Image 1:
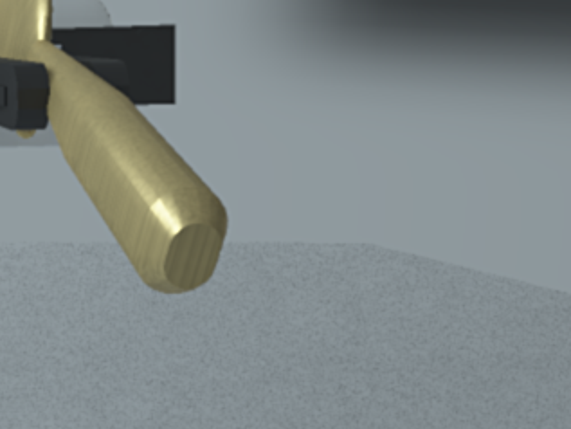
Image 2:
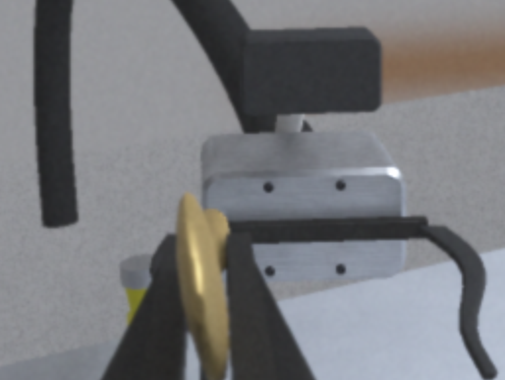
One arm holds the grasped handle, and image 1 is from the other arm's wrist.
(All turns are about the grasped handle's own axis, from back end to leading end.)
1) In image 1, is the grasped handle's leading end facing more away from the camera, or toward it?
toward

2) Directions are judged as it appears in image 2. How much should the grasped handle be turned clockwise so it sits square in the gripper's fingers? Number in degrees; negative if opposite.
11.1

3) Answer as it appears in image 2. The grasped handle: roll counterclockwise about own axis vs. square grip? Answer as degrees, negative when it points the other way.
11.1
